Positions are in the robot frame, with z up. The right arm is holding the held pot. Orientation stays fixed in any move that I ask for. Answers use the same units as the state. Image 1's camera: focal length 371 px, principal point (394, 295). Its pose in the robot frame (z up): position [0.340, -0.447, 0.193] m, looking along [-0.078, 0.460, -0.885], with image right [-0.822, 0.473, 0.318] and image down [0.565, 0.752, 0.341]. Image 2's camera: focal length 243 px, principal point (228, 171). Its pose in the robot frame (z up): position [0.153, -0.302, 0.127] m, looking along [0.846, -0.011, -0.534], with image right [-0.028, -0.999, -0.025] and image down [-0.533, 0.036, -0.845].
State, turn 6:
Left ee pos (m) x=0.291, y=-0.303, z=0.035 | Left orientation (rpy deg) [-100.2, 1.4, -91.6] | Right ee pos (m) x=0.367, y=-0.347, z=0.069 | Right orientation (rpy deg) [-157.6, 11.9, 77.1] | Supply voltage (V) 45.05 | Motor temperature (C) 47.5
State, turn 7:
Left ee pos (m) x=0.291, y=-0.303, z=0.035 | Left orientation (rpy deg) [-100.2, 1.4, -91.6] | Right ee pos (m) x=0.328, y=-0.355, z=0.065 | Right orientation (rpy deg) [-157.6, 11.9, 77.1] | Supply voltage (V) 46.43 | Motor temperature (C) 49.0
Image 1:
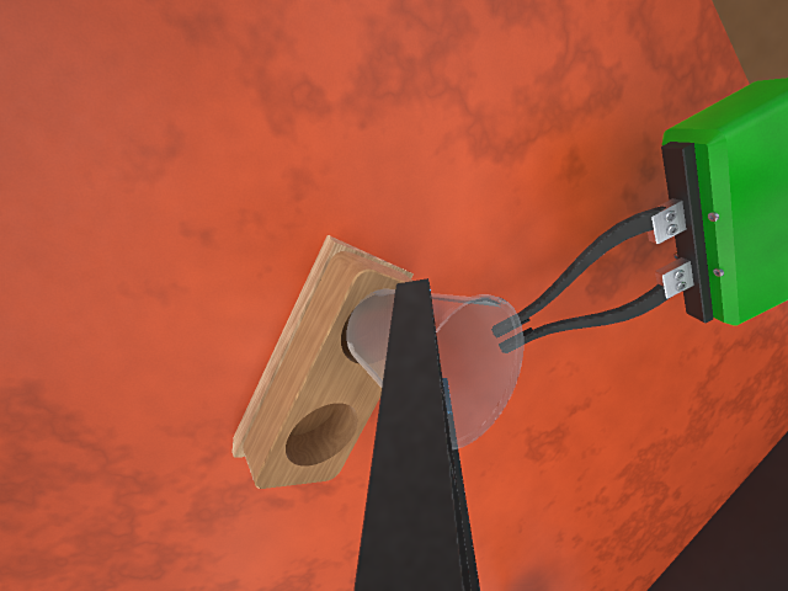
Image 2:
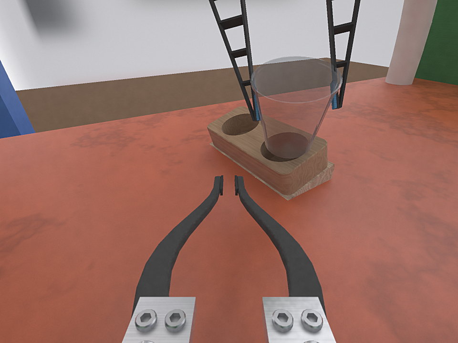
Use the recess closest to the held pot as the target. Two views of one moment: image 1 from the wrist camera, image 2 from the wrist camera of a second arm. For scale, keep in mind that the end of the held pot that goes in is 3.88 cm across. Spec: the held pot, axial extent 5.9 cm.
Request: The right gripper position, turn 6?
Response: x=0.367, y=-0.347, z=0.069

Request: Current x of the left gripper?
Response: 0.291 m
